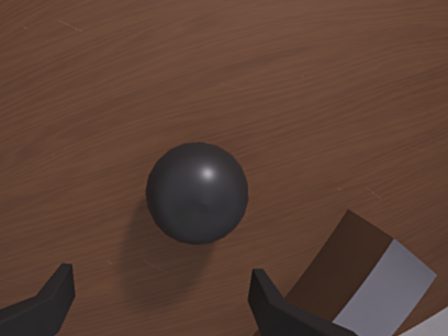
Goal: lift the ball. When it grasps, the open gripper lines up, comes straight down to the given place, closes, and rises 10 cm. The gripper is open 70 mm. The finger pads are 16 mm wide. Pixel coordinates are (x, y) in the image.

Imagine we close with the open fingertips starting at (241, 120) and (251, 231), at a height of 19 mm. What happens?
A finger catches its edge, and pushes it aside.
